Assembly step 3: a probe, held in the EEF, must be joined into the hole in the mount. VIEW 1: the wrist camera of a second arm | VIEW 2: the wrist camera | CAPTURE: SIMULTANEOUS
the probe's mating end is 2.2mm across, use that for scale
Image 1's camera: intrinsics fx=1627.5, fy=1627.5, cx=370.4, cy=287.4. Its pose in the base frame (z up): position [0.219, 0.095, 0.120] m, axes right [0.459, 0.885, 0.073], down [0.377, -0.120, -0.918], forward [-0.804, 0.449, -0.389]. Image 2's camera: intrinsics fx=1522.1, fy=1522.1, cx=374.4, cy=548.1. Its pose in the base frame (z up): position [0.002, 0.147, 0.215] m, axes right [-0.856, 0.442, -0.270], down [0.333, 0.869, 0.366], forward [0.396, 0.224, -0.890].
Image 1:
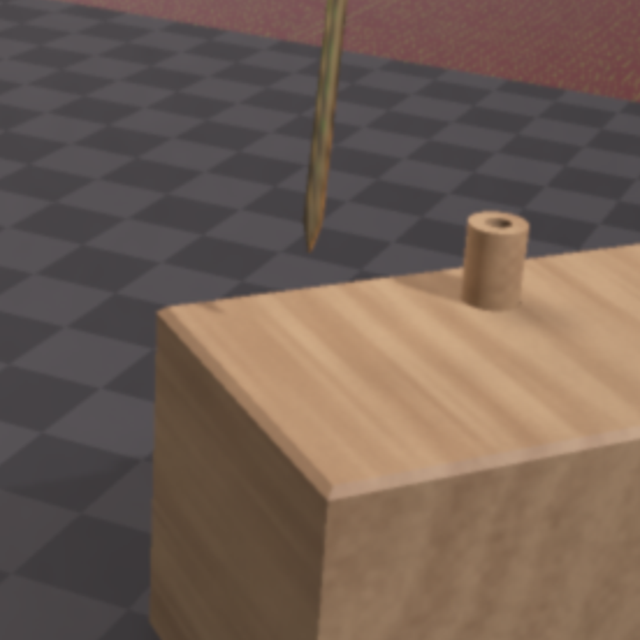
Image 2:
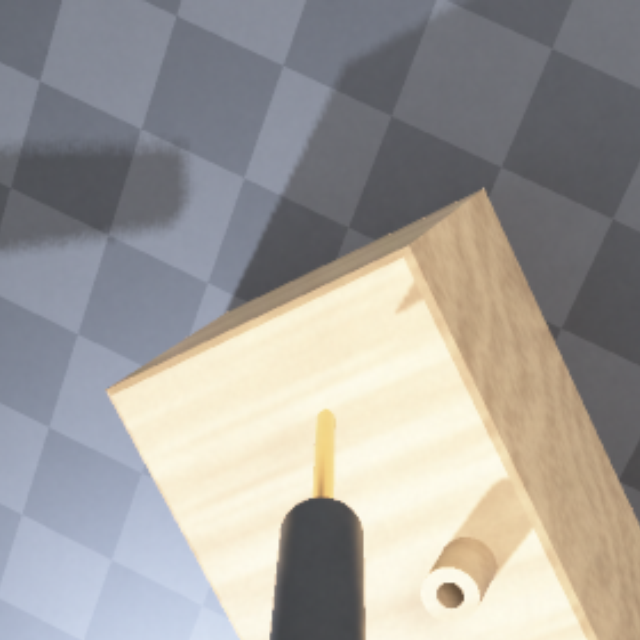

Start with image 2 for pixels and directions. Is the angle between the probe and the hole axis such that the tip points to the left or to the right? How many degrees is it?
left, 17°
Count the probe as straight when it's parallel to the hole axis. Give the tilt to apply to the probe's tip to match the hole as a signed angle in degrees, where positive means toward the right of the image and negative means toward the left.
+17°
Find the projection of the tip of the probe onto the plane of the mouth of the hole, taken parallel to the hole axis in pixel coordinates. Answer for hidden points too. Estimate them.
(327, 408)
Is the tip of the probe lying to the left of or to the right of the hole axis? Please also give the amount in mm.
left, 14.9 mm
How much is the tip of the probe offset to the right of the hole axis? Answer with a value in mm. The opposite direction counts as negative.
-14.9
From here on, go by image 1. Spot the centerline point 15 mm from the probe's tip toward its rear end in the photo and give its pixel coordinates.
(324, 115)
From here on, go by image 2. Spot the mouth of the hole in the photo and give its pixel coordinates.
(450, 595)
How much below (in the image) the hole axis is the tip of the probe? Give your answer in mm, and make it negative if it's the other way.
-21.9
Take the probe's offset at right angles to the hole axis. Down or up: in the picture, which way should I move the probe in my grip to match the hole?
down
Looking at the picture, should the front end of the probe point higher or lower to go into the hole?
lower
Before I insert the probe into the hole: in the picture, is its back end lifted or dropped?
Dropped
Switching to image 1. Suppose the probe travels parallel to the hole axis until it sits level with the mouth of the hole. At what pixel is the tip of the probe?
(308, 257)
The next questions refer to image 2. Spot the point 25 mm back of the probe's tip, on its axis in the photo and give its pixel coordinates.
(323, 493)
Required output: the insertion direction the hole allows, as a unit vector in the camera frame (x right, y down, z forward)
[0.27, -0.37, 0.89]
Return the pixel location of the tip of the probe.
(326, 409)
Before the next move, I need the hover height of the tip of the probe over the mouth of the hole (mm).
0.6 mm
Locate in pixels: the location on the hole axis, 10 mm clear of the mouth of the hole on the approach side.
(430, 630)
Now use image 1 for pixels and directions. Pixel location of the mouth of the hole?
(498, 222)
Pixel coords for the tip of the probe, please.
(309, 252)
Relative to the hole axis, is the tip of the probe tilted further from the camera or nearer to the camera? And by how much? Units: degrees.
nearer, 17°
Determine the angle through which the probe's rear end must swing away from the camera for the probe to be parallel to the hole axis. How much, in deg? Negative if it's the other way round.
-17
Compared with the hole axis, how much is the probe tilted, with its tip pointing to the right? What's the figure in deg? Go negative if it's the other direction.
-2
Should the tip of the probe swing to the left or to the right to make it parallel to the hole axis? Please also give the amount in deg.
right, 2°
